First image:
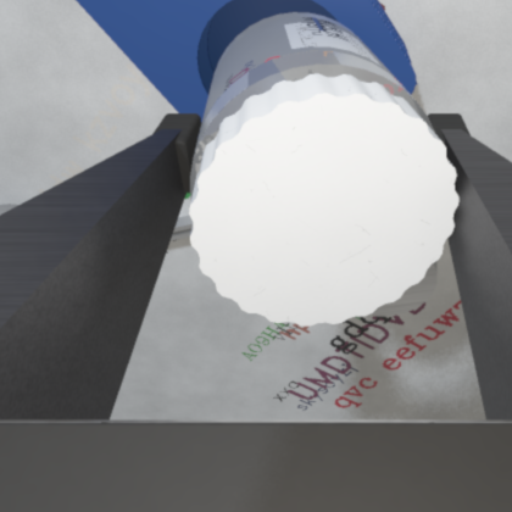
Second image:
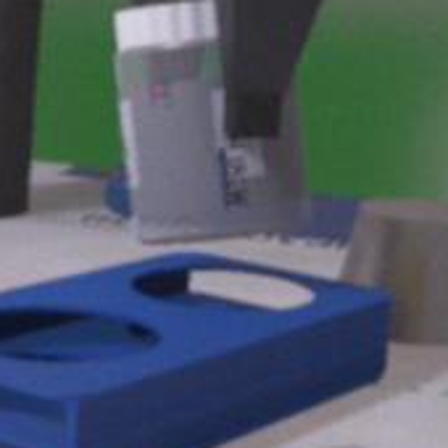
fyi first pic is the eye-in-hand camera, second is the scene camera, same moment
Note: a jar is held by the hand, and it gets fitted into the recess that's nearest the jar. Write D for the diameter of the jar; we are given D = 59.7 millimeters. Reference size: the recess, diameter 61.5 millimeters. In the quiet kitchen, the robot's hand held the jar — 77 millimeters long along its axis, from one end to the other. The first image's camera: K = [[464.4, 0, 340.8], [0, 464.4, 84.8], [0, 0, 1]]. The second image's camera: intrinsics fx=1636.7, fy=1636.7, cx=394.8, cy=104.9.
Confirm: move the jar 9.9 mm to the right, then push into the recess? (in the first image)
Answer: Not yet. That move goes the wrong way. Swing the jar's tail end 8° to the left and 9° away from the viewer, pivoting on its leading end. Move the jar 9.9 mm to the left. Then slide it straight in.
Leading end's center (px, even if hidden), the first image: (297, 93)
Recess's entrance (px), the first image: (276, 67)
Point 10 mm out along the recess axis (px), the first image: (273, 78)
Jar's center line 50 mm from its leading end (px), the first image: (314, 158)
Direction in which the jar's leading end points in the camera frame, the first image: [-0.18, -0.33, 0.93]
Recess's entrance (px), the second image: (222, 287)
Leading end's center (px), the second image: (223, 233)
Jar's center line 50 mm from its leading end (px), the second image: (208, 85)
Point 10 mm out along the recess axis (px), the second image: (225, 258)
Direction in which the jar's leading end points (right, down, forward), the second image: [0.10, 0.99, 0.01]
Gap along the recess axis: 16.3 mm
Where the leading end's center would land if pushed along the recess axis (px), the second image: (220, 280)
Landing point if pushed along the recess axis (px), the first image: (300, 74)
